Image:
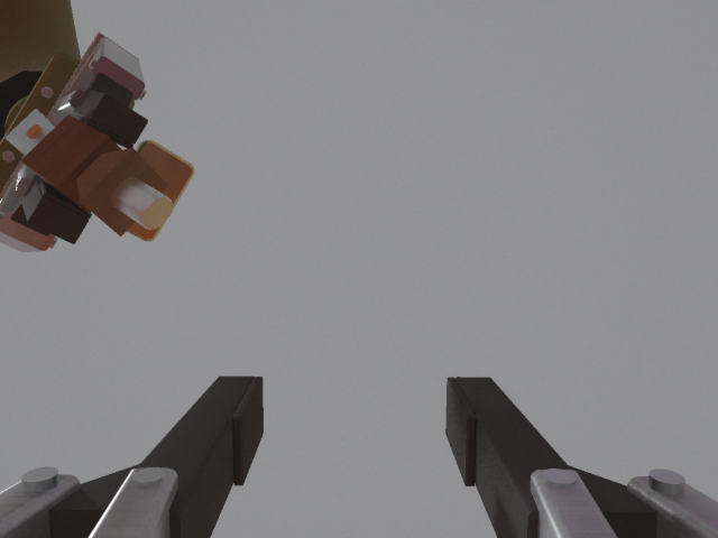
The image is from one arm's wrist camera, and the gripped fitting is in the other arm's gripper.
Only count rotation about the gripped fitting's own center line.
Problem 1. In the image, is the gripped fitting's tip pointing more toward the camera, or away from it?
toward
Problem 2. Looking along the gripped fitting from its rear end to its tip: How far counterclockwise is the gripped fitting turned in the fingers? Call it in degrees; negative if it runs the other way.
+14.5
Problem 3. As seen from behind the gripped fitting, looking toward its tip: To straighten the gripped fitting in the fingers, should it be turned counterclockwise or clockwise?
clockwise
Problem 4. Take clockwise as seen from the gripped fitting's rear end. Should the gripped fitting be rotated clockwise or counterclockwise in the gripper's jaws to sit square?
clockwise
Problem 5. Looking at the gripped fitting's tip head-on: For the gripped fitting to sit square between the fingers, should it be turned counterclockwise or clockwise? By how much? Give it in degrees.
counterclockwise, 14.5°
